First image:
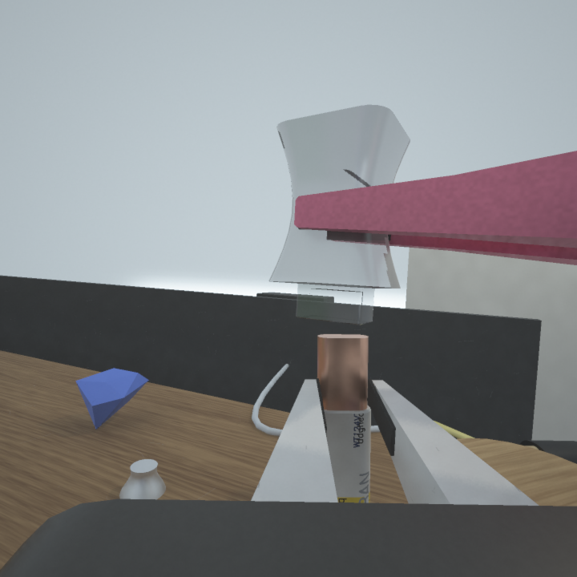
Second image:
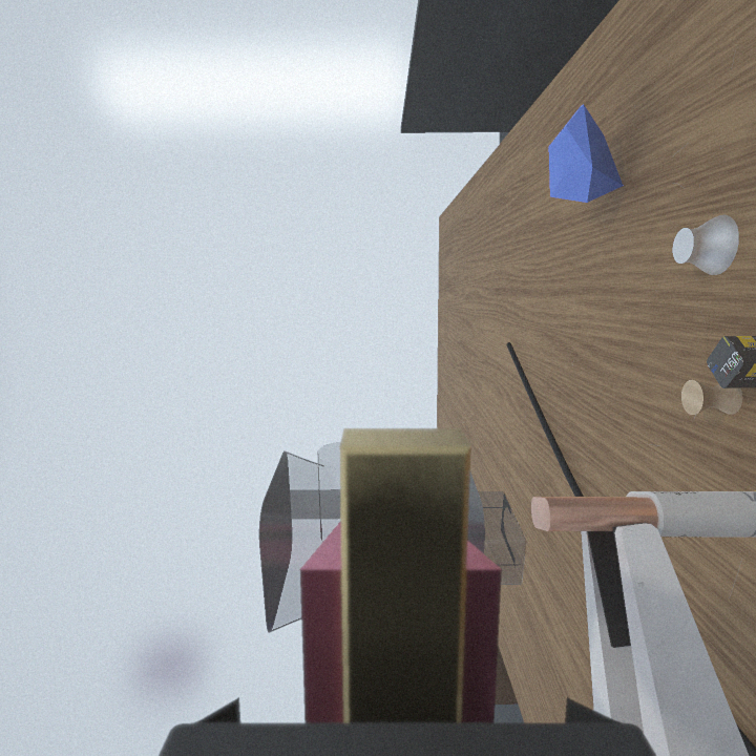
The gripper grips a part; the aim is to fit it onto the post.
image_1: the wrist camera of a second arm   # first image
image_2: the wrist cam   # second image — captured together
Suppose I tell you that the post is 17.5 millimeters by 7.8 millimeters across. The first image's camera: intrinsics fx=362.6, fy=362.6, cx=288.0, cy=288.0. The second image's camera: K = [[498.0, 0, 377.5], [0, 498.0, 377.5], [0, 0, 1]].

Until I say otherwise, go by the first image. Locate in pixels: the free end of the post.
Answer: (342, 336)
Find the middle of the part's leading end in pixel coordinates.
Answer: (333, 319)
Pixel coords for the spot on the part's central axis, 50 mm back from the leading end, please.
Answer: (343, 167)
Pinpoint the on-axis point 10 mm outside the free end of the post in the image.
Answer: (343, 307)
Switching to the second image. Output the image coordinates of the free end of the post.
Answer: (540, 513)
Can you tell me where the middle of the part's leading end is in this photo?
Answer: (512, 534)
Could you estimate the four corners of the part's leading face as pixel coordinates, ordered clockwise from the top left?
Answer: (503, 490), (527, 540), (522, 586), (500, 530)
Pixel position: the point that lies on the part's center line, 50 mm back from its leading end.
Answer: (317, 534)
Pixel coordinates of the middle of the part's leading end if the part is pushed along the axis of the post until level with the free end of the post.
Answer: (537, 534)
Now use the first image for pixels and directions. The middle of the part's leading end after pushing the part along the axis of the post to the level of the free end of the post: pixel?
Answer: (333, 338)
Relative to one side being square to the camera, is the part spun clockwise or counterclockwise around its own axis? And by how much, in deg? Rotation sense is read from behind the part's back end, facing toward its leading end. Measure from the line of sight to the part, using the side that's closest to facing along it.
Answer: clockwise, 23 degrees
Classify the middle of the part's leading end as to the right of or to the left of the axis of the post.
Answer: left
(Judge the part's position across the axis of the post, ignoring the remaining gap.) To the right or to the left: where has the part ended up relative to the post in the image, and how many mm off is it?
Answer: To the left, 3 mm
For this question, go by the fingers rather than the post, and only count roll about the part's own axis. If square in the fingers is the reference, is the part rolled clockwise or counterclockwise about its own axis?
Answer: clockwise
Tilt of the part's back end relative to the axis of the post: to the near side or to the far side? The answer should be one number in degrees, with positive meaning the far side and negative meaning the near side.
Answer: 1
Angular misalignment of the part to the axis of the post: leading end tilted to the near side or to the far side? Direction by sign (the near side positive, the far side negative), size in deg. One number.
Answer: 1
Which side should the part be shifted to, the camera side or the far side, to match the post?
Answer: The far side, 6 mm.
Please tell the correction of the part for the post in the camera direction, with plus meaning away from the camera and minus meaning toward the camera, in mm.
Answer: +6 mm
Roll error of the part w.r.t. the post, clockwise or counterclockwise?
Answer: clockwise
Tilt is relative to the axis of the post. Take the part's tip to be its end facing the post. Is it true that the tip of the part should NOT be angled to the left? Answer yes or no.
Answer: yes
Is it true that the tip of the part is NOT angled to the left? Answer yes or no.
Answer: no
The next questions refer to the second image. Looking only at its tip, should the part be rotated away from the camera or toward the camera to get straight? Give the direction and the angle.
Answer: Toward the camera, 3°
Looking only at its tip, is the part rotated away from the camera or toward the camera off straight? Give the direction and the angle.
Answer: Away from the camera, 3°
